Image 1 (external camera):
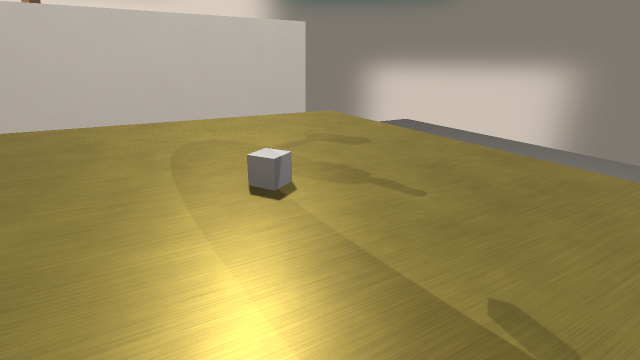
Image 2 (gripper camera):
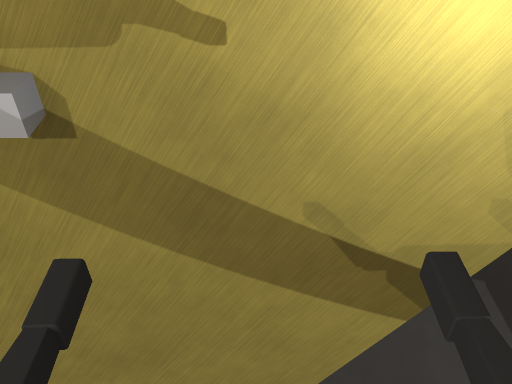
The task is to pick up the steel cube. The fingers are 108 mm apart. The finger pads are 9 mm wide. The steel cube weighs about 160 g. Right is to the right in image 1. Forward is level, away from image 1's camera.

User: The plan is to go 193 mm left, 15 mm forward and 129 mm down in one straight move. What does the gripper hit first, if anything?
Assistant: Nothing
